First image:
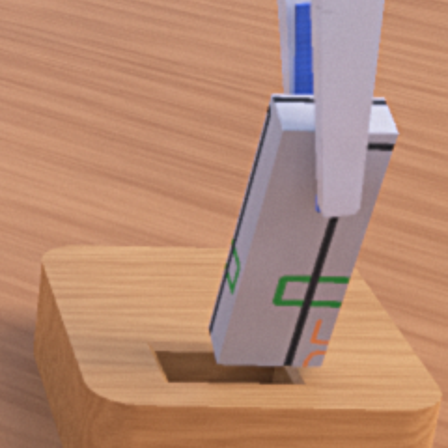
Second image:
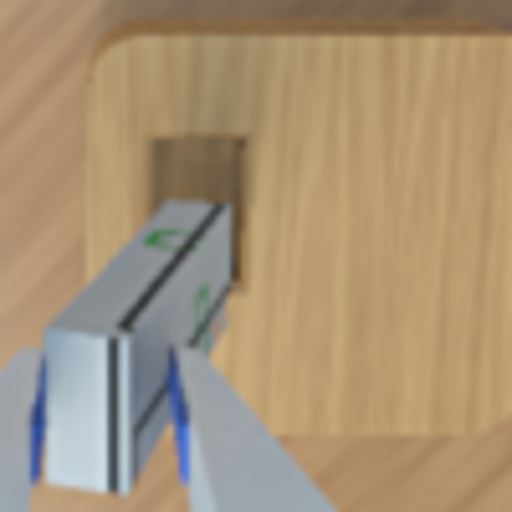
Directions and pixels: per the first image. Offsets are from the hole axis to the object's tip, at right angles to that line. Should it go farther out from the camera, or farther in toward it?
Farther in toward the camera, 2 mm.
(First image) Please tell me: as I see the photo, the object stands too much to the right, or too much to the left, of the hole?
Too much to the right
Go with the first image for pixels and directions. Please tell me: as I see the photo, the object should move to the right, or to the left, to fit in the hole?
To the left
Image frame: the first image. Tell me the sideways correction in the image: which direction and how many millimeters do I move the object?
Left, 8 mm
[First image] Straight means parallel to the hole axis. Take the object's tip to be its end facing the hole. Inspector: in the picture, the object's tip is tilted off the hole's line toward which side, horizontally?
Left
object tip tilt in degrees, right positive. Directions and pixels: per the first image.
-5.6
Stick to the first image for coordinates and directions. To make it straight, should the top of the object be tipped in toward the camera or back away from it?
It should be tipped 16.6 degrees back away from the camera.
